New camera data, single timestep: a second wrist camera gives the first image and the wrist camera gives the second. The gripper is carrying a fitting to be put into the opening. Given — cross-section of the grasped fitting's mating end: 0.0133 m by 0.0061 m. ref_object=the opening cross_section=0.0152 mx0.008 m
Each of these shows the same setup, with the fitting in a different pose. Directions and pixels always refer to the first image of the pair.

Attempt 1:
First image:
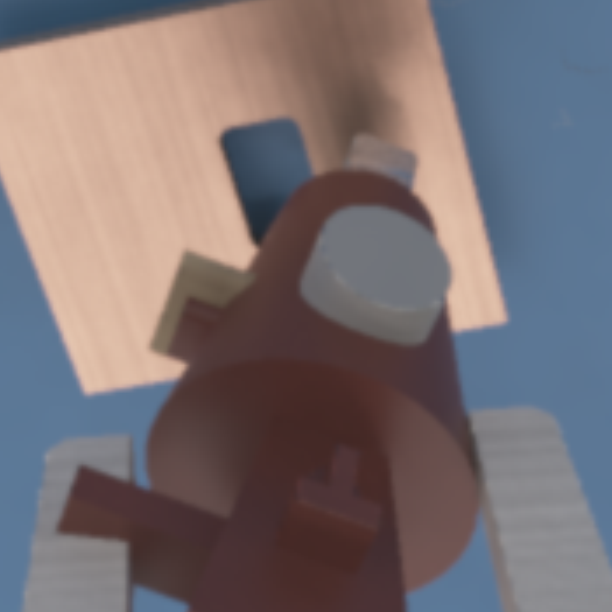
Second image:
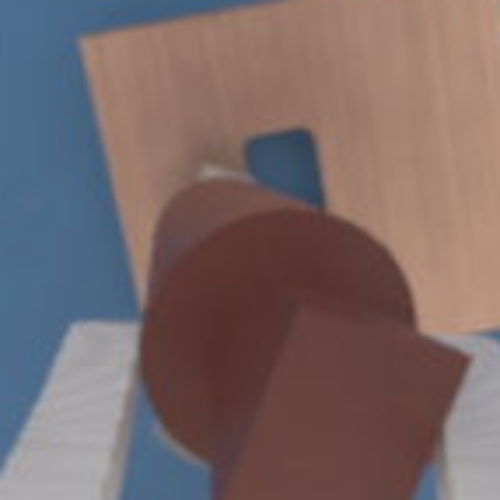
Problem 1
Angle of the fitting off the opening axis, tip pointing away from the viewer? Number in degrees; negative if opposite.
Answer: -3

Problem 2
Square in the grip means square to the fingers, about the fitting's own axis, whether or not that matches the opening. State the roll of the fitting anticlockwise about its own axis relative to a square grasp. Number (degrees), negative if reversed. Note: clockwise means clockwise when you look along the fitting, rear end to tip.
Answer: -19
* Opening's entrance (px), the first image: (274, 185)
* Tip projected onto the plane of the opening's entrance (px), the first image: (366, 166)

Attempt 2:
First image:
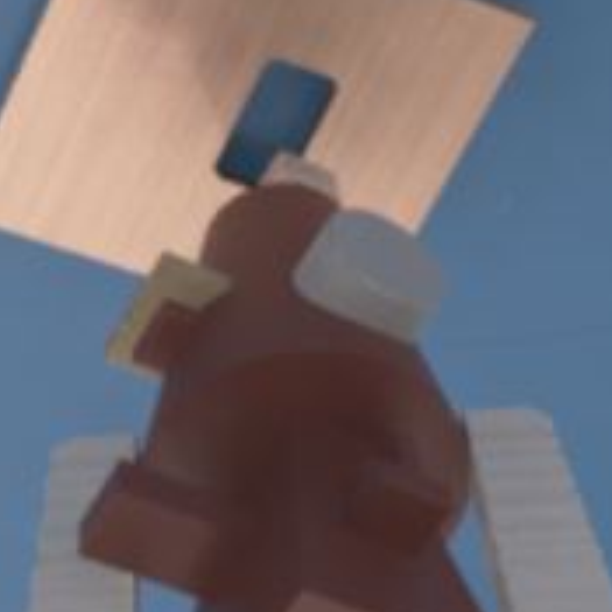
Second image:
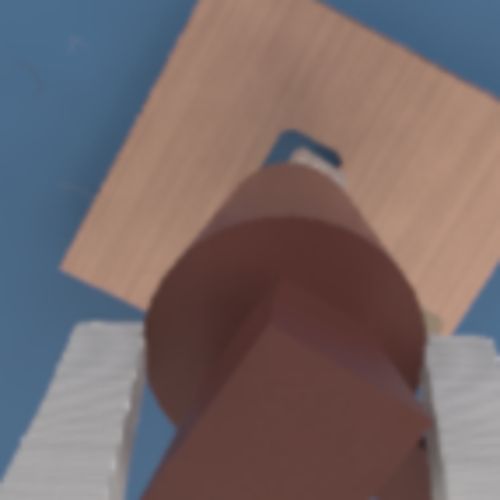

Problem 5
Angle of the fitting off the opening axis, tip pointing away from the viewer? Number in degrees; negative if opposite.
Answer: 0

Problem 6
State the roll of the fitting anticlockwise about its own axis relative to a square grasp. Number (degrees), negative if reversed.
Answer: -31
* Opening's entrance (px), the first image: (275, 128)
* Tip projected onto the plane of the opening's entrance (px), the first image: (269, 150)

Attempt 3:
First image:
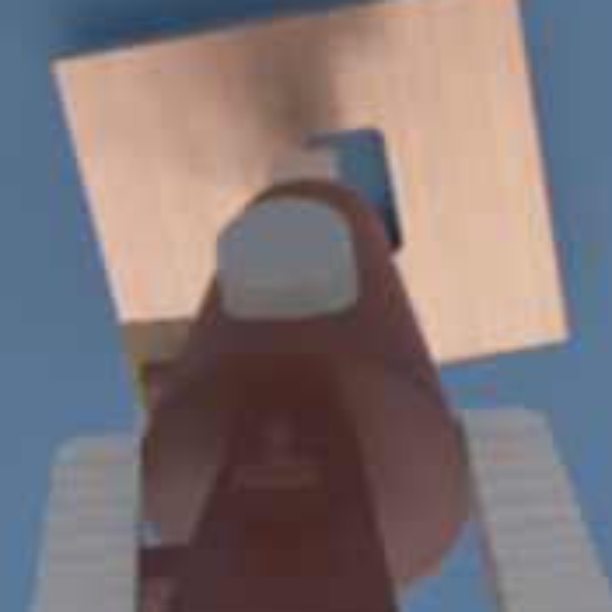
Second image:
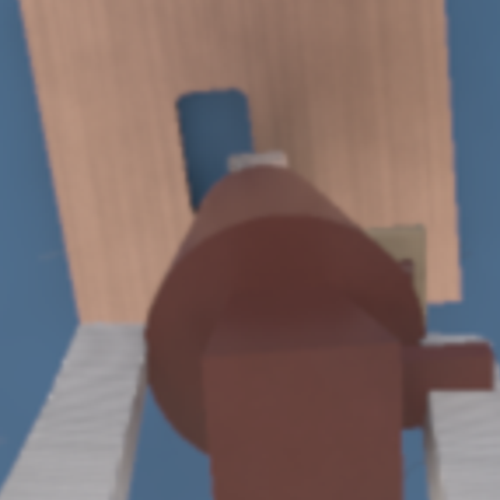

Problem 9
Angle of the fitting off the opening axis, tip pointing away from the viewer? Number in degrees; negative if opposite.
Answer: -3

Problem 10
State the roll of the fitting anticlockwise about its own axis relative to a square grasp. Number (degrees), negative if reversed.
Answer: +5
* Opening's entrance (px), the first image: (354, 196)
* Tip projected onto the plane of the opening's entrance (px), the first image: (304, 169)

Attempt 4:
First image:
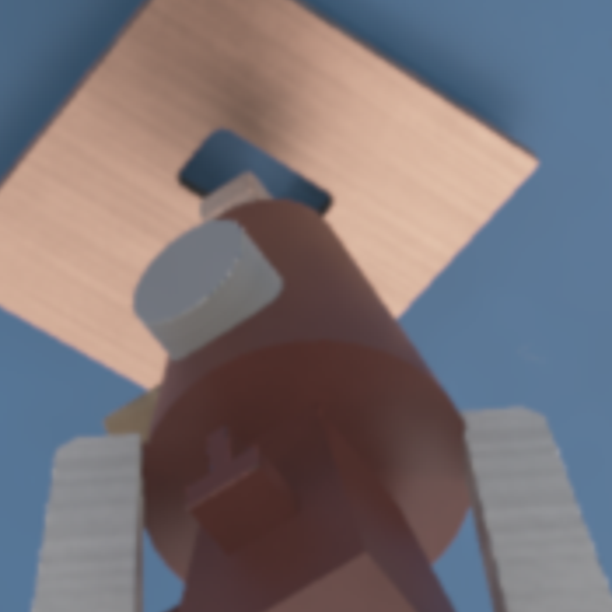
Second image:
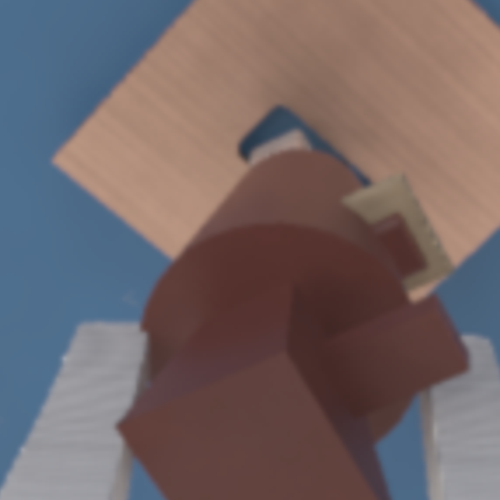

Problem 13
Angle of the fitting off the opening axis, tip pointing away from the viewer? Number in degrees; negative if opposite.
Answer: +2

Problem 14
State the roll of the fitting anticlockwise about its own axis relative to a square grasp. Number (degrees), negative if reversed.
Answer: +30
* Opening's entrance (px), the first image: (255, 189)
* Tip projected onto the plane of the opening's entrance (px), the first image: (256, 192)

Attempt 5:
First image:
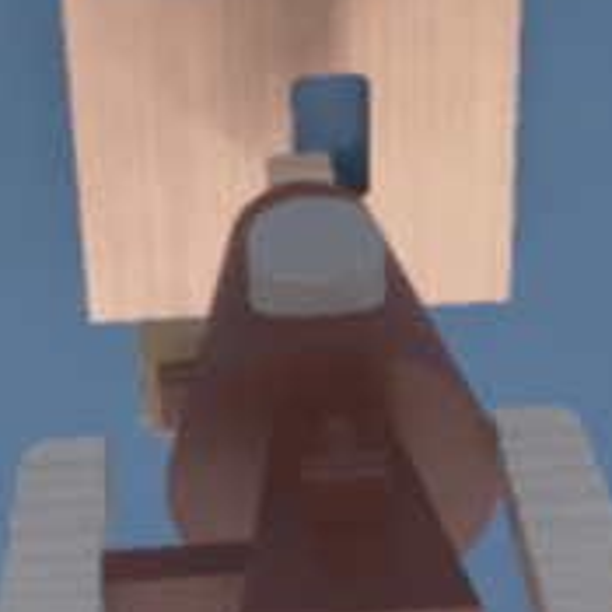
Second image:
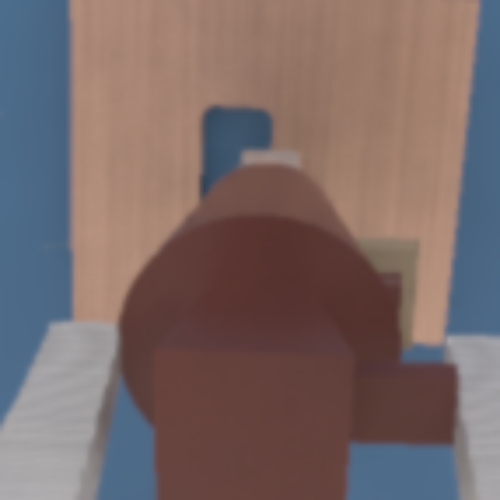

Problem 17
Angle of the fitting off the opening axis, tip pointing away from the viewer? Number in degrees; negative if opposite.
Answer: 0

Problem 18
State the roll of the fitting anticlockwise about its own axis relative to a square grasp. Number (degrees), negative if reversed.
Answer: 0
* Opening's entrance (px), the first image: (331, 139)
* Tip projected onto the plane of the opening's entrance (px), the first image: (291, 143)
